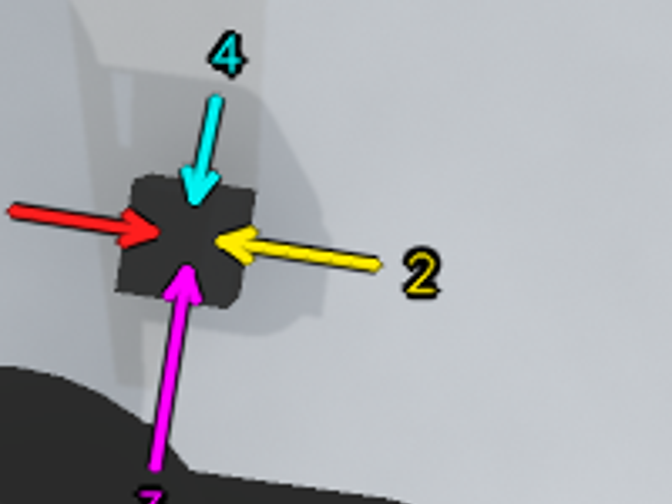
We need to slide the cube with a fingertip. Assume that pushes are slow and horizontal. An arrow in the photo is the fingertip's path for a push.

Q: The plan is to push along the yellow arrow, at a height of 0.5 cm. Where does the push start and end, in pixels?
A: From (375, 264) to (222, 241)

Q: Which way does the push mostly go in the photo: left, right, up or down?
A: left

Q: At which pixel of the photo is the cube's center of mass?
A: (188, 239)

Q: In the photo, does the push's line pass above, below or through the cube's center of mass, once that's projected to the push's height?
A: Through it

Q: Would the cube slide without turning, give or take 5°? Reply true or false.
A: true
